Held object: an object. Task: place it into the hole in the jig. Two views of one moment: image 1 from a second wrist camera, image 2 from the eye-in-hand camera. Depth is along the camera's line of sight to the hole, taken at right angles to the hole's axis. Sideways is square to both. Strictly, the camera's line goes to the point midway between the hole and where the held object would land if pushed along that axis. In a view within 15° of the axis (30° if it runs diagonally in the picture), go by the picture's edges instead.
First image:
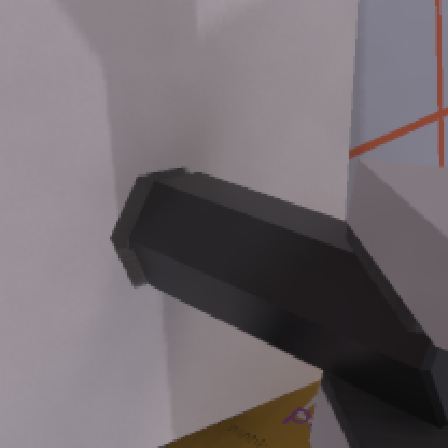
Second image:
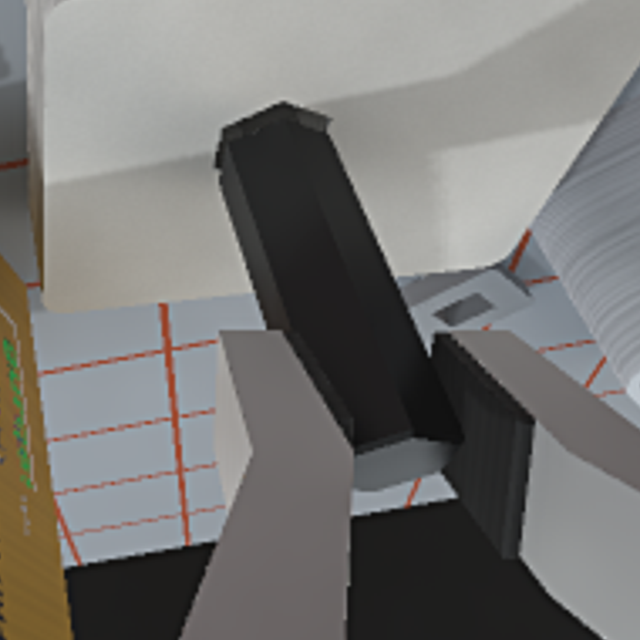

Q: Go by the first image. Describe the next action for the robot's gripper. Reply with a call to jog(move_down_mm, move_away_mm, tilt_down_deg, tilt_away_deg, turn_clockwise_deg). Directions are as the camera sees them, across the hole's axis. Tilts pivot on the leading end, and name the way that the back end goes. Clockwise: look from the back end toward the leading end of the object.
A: jog(0.7, -1.2, 0, 0, 0)
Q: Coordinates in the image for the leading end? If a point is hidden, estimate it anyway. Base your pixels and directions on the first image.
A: (171, 226)
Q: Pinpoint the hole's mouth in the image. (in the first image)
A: (160, 226)
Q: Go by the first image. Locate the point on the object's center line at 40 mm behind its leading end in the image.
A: (393, 317)
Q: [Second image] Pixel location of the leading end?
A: (271, 154)
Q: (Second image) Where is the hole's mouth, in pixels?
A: (270, 144)
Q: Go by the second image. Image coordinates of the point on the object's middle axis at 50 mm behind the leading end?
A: (389, 461)
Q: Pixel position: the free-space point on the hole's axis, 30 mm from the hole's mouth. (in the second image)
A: (334, 307)
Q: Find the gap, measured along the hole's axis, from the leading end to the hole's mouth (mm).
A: 1.1 mm
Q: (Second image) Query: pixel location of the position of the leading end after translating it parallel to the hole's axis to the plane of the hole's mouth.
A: (269, 149)
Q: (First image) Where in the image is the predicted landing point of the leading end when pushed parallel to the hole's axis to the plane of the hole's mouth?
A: (166, 224)
